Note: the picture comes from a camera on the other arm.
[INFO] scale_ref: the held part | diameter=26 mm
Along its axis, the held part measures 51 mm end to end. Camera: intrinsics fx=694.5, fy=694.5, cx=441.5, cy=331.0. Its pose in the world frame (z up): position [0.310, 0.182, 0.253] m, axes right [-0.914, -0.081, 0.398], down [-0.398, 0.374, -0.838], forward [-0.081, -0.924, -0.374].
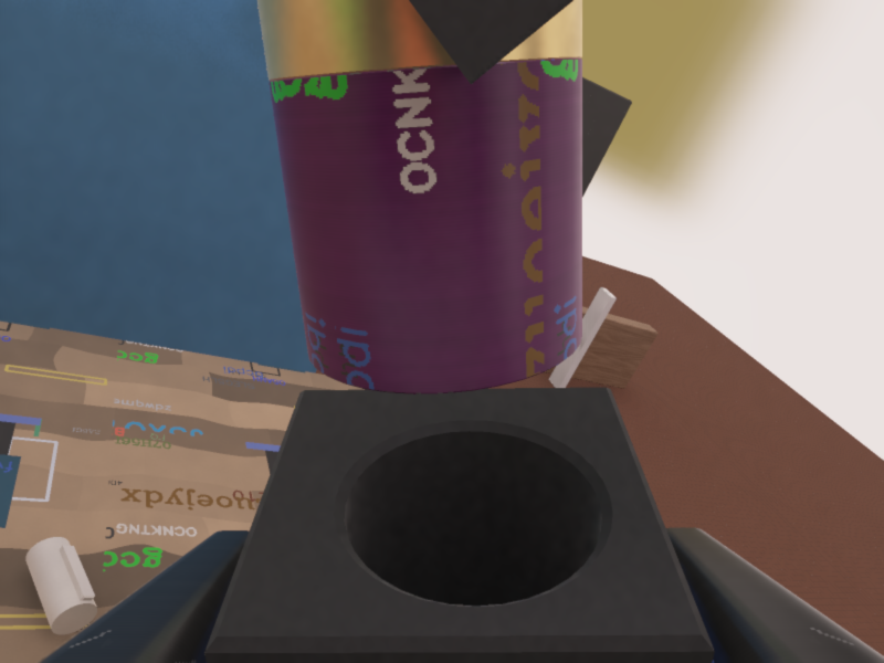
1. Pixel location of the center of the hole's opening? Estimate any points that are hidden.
(472, 497)

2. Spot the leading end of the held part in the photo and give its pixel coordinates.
(444, 339)

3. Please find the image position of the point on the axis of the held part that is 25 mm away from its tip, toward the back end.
(424, 61)

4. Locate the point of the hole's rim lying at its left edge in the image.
(345, 497)

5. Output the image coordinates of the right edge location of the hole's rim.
(600, 496)

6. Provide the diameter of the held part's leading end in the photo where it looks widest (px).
273 px

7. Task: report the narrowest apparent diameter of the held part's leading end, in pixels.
97 px

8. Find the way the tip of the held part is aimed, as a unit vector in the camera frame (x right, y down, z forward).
[0.07, 0.94, 0.34]

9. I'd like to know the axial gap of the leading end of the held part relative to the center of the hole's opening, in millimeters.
19.5 mm

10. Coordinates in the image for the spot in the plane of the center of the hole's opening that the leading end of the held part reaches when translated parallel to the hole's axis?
(447, 498)

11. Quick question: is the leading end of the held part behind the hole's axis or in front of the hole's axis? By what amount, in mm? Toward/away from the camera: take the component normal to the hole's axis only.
in front, 0.3 mm

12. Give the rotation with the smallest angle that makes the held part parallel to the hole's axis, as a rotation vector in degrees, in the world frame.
[-6, -3, 3]

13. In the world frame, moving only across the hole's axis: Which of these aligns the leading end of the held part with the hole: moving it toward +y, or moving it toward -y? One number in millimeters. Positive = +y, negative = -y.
-0.4

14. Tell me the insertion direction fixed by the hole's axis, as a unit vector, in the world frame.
[-0.41, -0.08, -0.91]

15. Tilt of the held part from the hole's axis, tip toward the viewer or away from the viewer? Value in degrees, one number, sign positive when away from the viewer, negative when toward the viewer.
-7

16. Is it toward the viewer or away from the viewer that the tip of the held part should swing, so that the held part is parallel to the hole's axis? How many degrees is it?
away, 7°

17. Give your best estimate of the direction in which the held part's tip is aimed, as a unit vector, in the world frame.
[-0.46, 0.03, -0.89]
